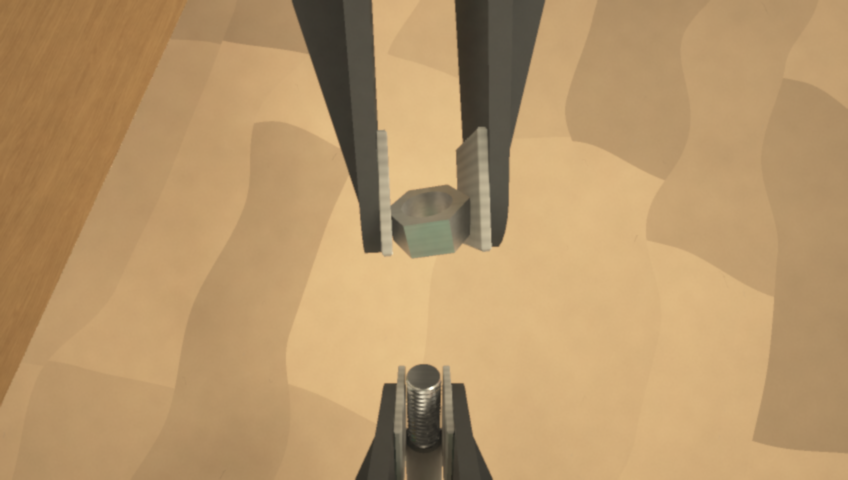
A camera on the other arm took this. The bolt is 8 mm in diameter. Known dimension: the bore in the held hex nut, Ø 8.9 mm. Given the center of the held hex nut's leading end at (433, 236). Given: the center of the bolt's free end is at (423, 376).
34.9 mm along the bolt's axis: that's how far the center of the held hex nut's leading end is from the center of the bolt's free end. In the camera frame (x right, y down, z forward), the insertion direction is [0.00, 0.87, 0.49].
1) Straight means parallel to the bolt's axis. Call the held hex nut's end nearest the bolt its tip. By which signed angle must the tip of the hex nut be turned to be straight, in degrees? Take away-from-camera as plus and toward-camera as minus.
-3°
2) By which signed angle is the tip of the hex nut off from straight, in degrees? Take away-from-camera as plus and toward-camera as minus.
+3°
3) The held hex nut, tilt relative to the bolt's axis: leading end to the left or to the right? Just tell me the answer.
Right
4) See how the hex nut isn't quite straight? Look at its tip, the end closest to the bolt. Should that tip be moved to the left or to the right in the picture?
Left
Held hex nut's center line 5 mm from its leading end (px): (428, 212)
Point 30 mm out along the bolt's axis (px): (423, 260)
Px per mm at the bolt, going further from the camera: 3.5
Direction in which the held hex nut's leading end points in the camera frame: [0.18, 0.83, 0.53]
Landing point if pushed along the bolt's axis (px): (432, 375)
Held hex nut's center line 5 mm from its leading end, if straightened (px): (434, 211)
